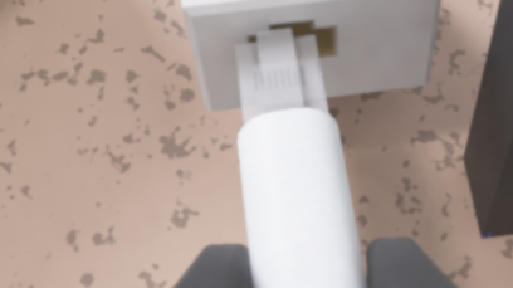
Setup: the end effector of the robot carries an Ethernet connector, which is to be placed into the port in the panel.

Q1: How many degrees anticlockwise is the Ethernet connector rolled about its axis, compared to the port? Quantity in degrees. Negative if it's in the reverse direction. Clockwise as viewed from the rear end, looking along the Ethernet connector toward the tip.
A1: 0

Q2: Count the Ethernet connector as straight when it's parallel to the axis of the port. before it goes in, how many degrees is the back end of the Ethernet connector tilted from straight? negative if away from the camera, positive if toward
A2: +6°

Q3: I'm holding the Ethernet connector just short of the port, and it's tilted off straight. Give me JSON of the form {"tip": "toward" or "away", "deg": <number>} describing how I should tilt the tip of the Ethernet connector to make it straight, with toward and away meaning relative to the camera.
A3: {"tip": "toward", "deg": 6}

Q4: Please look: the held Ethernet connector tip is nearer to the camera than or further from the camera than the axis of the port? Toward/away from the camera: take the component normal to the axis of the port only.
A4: nearer

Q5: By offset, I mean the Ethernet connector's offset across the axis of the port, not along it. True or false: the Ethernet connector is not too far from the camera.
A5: True

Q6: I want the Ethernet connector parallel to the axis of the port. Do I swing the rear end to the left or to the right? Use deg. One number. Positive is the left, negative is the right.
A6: 0

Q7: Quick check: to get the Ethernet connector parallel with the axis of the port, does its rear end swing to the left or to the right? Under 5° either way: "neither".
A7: neither

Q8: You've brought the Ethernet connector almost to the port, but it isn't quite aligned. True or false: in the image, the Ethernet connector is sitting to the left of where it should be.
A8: True
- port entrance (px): [293, 46]
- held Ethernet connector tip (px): [276, 53]
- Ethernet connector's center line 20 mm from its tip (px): [292, 167]
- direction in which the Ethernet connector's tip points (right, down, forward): [-0.13, -0.79, 0.60]
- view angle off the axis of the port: 57°
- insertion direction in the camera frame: [-0.13, -0.85, 0.51]
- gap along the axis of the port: 0.17 cm
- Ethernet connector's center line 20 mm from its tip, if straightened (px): [292, 175]
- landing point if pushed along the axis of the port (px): [274, 43]
